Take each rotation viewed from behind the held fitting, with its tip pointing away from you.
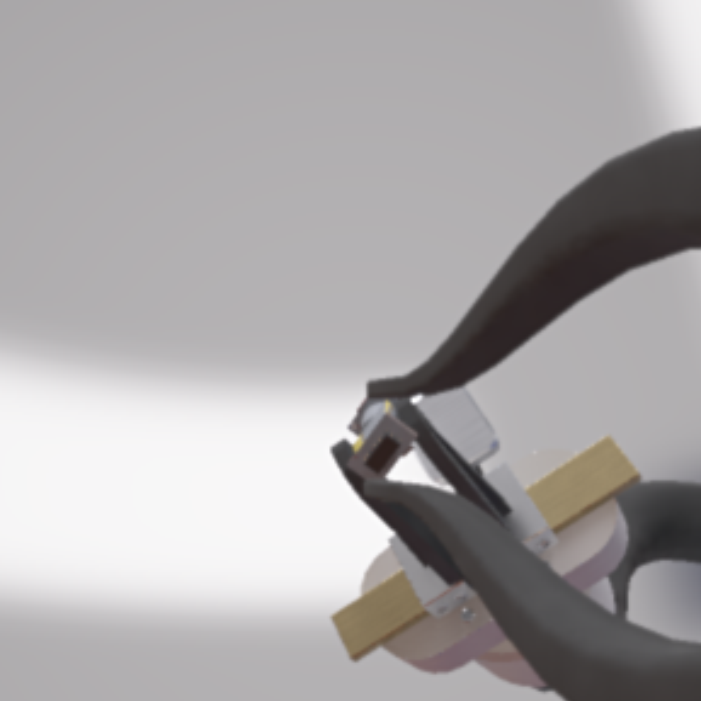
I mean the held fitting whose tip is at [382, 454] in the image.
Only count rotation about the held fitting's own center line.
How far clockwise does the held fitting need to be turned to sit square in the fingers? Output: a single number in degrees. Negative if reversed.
-19
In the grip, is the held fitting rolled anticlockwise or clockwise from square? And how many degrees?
Clockwise, 19°
